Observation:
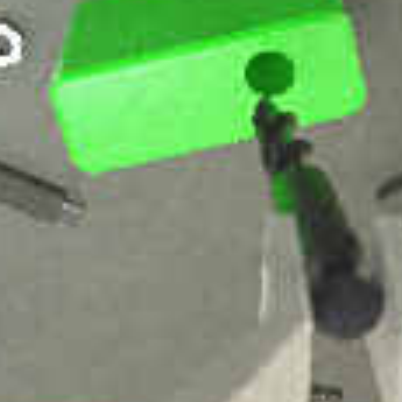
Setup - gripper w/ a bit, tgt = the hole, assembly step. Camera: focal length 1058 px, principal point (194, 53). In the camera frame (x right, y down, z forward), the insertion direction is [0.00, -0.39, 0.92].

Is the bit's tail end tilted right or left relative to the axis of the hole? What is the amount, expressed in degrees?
Right, 3°
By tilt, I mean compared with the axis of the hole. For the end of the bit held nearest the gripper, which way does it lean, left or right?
right
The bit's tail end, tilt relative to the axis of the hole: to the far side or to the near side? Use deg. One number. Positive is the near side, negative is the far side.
+15
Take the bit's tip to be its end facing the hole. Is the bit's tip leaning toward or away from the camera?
It's leaning away from the camera.
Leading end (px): (272, 116)
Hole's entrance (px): (269, 74)
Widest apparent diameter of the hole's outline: 52 px
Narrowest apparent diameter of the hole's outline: 47 px
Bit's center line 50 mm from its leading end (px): (293, 169)
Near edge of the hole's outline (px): (266, 50)
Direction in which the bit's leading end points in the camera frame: [-0.01, -0.15, 0.99]
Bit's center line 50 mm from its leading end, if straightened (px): (289, 231)
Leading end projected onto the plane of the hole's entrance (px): (266, 75)
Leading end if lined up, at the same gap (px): (276, 114)
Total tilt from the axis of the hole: 15°
